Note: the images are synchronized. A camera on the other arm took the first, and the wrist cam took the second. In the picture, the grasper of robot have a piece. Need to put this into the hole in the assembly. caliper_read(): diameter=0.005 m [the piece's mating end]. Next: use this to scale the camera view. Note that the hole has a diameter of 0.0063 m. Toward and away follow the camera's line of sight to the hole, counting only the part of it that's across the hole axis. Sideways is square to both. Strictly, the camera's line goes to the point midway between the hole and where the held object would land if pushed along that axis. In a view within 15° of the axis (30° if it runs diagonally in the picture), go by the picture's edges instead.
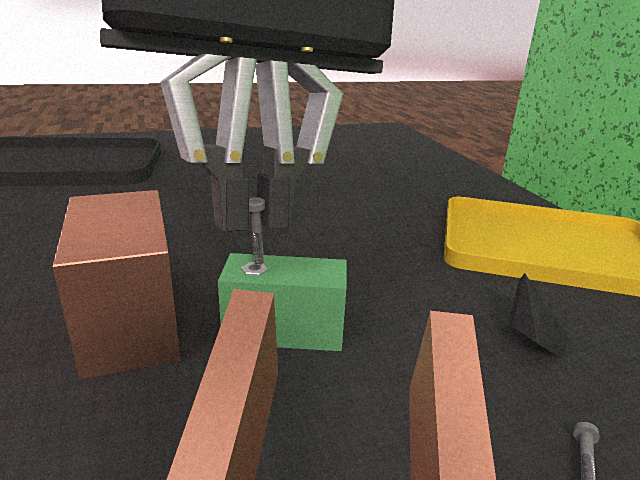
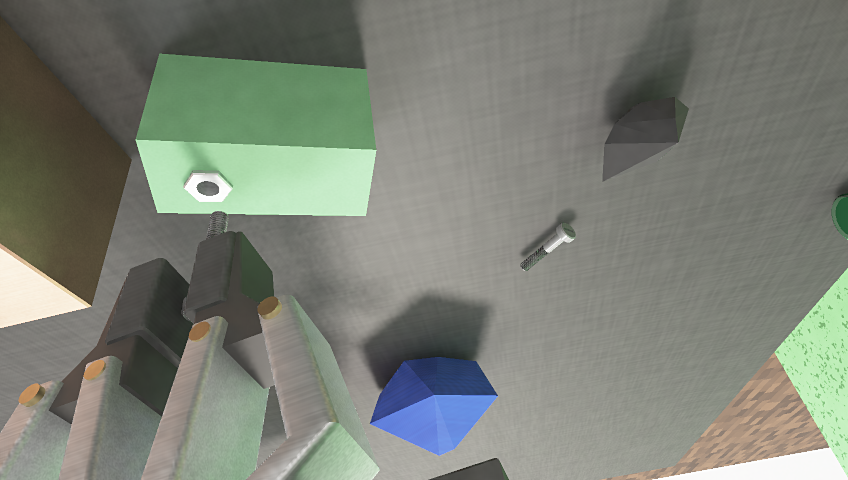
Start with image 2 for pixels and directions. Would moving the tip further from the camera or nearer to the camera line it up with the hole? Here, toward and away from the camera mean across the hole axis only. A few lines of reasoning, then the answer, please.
Image 2: tip at [219, 216], hole at [208, 188]
Image 1: tip at [259, 262], hole at [254, 267]
Let g be the gap along the axis, d the offset away from image 2's camera, and s the offset to the right in image 2
s ≈ 4.1 mm
In image 2 it looks 7.2 mm out along the axis: 0.74 g + 0.67 d - 0.01 s = 7.2
In image 1 it looks 2.1 mm out along the axis: 0.87 g - 0.47 d - 0.18 s = 2.1
Solving: g = 5.7 mm, d = 4.5 mm
=> nearer
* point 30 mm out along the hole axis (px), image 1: [253, 212]
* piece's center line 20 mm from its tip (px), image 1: [256, 225]
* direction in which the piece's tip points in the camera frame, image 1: [0.01, 0.89, 0.45]
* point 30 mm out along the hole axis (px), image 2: [195, 276]
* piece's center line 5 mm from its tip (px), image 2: [217, 229]
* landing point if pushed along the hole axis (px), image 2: [221, 201]
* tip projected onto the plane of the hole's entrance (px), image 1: [259, 272]
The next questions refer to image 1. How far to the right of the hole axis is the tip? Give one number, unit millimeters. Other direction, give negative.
+2.2
